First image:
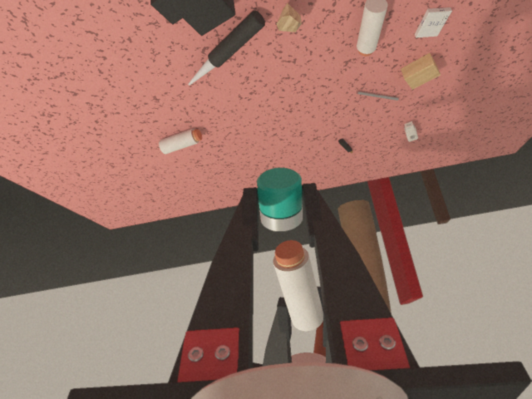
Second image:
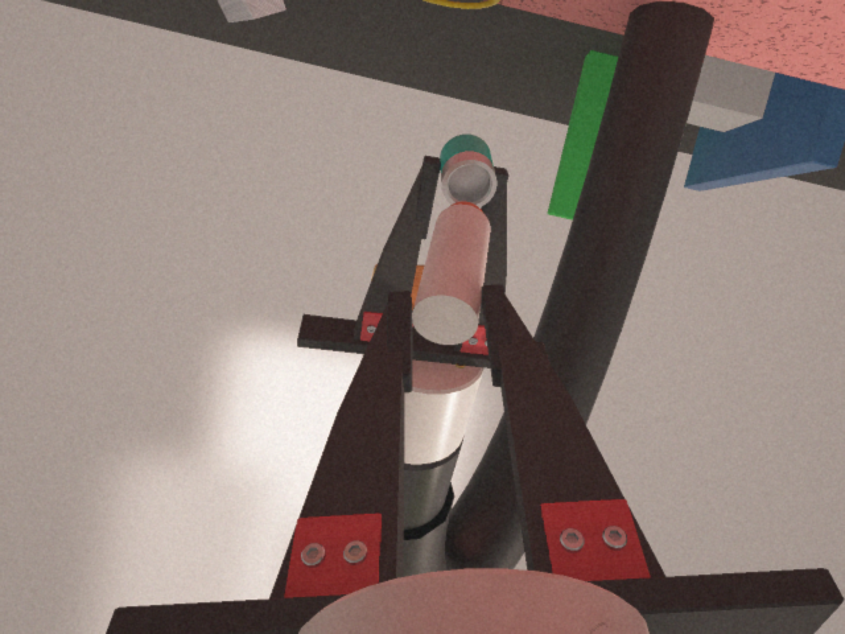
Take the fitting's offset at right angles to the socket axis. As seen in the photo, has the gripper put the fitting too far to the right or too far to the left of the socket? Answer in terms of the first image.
It has put it too far to the right.

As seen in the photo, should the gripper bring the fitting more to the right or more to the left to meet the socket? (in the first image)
It should bring it more to the left.

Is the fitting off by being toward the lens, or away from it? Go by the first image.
Toward the lens, 4 mm.

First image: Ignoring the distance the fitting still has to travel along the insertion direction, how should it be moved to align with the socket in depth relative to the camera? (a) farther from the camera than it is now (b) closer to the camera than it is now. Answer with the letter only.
a

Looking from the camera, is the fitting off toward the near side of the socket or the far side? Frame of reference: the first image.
Near side

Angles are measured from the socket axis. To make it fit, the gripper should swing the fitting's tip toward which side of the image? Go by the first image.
Right

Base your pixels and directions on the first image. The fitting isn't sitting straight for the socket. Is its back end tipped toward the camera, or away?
Toward

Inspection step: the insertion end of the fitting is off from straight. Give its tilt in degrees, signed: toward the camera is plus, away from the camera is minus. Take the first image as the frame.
-3°
